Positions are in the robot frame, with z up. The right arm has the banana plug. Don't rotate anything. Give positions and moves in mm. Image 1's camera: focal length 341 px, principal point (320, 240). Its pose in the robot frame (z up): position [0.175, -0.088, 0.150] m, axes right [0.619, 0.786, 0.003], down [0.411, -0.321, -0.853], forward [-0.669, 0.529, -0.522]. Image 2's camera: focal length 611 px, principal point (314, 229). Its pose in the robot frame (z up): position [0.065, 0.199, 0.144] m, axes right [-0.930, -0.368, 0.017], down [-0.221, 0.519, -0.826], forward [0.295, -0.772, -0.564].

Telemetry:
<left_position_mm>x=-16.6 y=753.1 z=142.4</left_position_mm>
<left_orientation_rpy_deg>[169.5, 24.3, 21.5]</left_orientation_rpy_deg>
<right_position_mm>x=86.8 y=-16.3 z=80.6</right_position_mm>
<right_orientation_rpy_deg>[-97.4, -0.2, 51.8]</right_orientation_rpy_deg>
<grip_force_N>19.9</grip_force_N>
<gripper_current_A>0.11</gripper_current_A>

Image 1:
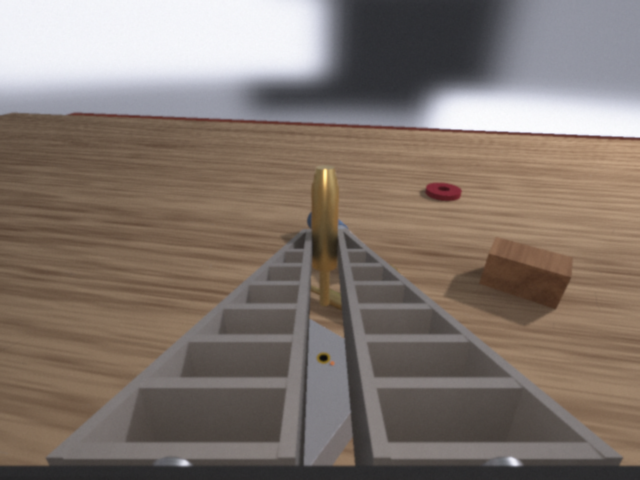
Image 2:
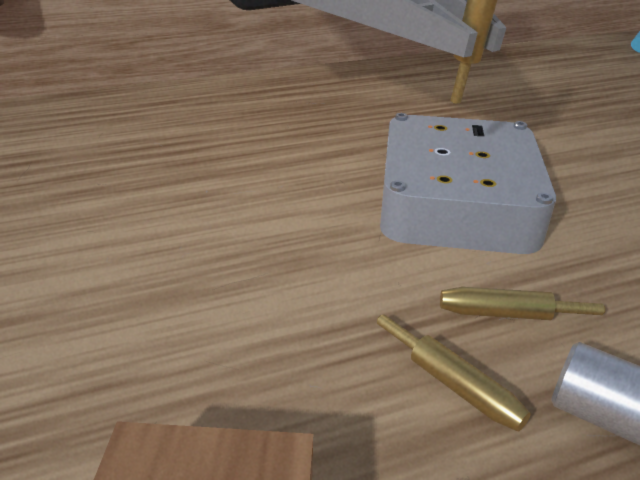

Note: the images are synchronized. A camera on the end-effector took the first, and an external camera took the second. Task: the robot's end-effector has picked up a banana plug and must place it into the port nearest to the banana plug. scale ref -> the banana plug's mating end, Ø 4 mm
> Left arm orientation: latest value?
[169.5, 24.3, 21.5]

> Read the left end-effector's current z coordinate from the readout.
142.4 mm

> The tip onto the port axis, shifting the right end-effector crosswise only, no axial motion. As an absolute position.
x=86.3 y=-16.0 z=80.6

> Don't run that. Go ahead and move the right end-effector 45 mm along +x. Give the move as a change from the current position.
x=45.0 y=0.0 z=0.0
